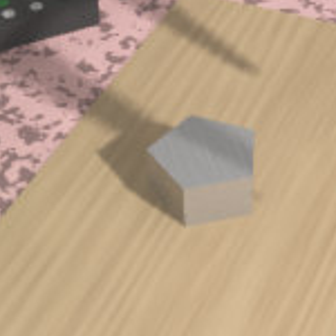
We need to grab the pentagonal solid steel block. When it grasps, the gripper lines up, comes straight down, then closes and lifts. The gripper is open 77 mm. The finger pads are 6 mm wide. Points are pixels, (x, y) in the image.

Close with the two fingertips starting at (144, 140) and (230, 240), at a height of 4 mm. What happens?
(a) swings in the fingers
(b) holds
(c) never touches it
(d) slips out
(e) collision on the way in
b
